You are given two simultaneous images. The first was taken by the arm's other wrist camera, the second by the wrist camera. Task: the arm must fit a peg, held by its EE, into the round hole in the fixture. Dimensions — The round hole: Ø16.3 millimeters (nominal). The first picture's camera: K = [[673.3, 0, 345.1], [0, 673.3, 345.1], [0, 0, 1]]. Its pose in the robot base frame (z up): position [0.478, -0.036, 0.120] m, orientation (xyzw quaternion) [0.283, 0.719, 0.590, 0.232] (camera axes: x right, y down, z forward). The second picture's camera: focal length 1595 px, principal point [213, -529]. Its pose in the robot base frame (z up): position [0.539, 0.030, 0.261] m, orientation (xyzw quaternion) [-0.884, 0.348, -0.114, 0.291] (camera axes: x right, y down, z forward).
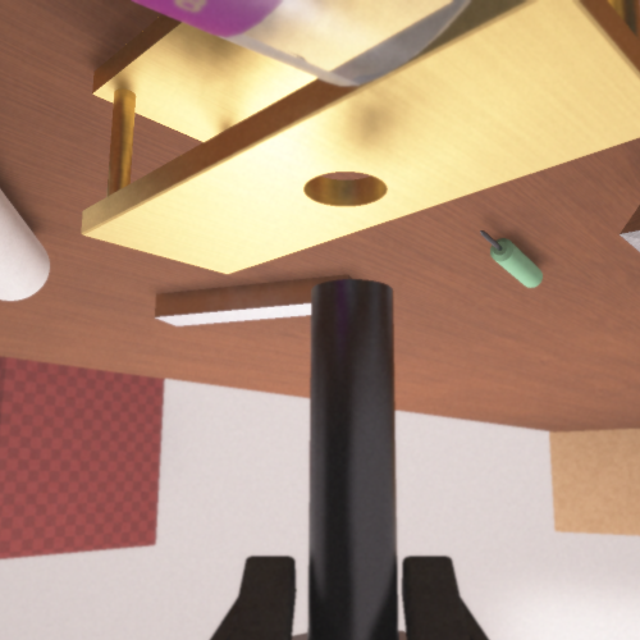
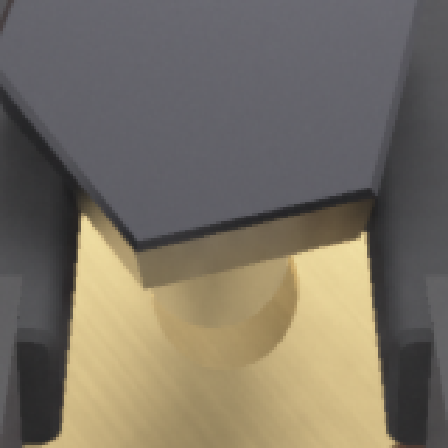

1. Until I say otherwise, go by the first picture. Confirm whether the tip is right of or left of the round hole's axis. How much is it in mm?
right, 1.2 mm
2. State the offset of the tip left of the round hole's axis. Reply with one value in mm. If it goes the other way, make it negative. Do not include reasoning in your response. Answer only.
-1.2
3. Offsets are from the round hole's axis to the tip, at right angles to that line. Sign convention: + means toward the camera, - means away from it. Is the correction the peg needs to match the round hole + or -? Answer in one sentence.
The correction is +.
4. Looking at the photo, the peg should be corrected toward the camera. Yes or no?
Yes
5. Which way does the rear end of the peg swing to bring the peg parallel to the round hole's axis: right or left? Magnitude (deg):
0°
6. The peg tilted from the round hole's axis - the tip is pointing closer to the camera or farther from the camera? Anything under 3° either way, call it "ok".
ok
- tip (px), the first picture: [352, 291]
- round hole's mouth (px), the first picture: [345, 190]
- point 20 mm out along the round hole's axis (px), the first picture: [345, 290]
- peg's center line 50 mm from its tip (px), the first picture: [352, 569]
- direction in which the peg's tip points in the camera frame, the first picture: [0.00, -0.98, 0.21]
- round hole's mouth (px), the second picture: [224, 285]
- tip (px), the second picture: [213, 240]
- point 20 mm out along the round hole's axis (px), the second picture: [226, 249]
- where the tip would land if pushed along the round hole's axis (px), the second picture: [213, 278]
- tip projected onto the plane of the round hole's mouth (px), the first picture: [351, 191]
